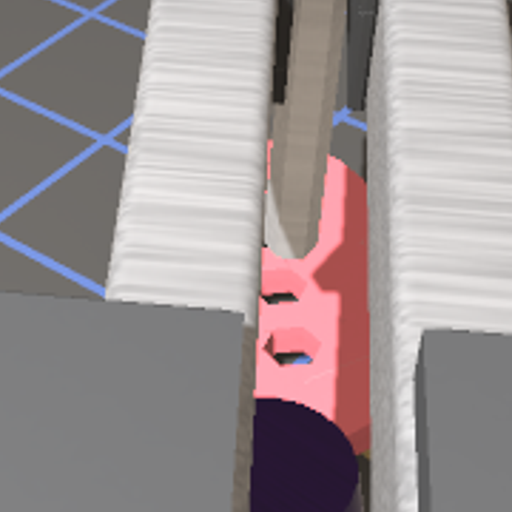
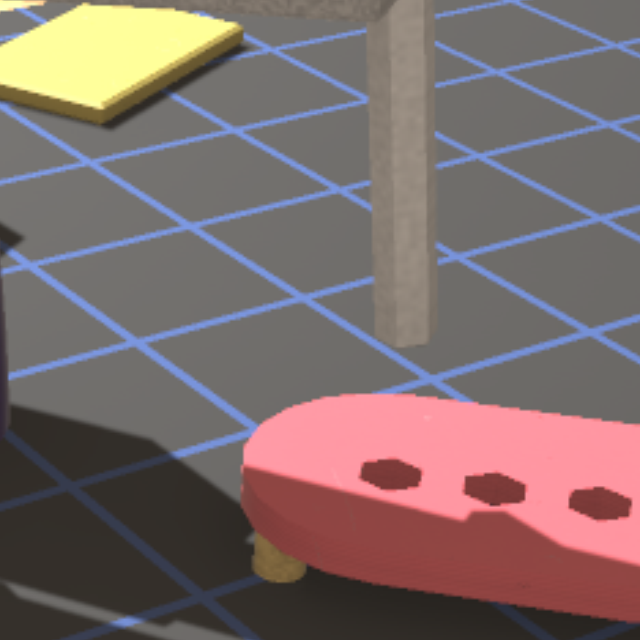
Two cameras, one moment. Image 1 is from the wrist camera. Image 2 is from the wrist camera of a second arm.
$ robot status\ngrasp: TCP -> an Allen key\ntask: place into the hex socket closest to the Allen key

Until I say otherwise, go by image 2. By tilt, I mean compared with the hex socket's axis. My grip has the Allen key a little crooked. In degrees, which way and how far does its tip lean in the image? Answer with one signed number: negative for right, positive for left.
-7°

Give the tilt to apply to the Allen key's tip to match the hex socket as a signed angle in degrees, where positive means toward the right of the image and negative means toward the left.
-7°

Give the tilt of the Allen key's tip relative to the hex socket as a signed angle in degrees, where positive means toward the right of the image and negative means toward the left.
+7°

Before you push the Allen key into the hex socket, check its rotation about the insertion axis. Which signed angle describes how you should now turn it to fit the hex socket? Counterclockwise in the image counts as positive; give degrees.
+10°

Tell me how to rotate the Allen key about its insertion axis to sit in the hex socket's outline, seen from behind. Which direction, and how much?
Counterclockwise, 10 degrees

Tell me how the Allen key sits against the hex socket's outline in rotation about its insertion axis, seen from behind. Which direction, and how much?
Clockwise, 10 degrees

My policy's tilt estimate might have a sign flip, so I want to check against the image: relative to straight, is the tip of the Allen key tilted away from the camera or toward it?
The tip is tilted away from the camera.
